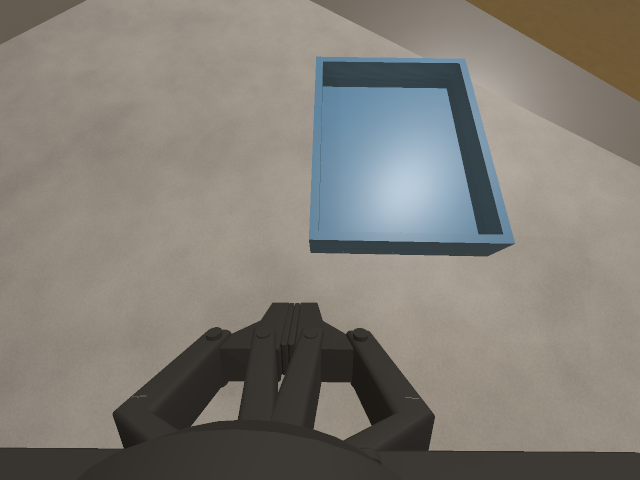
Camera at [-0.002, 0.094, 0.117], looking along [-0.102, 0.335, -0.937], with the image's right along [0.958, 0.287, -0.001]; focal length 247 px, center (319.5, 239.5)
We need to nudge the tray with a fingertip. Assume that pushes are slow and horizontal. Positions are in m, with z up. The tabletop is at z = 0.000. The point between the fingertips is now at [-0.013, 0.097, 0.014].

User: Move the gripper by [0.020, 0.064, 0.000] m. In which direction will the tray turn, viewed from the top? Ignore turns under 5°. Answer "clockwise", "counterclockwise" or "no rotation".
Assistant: no rotation

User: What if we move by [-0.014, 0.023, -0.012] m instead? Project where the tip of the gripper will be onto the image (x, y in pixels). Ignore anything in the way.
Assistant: [284, 260]

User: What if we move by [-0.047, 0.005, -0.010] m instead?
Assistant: [204, 277]

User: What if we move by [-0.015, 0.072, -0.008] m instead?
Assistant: [313, 173]

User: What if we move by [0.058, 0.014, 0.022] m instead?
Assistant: [480, 322]
